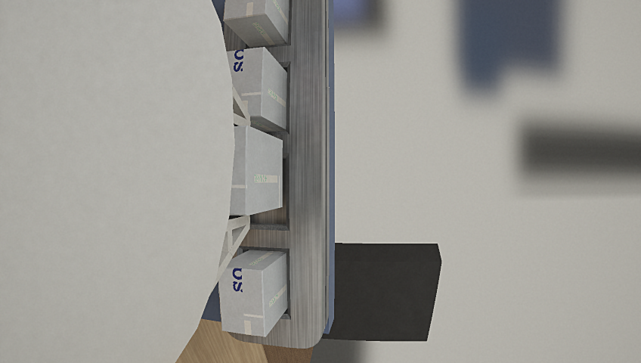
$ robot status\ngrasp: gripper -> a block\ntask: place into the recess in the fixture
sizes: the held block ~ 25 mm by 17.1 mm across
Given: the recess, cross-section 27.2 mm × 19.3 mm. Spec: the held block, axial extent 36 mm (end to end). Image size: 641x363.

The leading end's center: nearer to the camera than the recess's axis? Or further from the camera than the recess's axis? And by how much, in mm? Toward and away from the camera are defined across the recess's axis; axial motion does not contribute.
2.3 mm nearer

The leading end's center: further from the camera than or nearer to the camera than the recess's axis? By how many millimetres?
2.3 mm nearer

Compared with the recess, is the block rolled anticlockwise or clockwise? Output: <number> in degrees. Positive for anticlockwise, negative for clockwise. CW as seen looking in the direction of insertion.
0

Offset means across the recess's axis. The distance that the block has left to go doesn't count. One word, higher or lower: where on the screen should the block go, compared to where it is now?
lower

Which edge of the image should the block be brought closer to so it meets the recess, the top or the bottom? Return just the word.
bottom

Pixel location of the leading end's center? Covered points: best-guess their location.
[261, 173]

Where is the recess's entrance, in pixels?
[261, 191]

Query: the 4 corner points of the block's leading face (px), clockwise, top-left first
[242, 142], [281, 141], [281, 205], [241, 205]

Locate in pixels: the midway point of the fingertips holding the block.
[238, 172]

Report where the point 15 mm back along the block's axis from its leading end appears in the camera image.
[246, 172]

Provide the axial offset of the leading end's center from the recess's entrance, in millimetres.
6.8

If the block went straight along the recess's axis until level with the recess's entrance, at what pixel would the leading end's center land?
[266, 174]

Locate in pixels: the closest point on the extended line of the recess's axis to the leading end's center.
[255, 192]

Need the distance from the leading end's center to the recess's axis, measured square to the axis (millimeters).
7.4
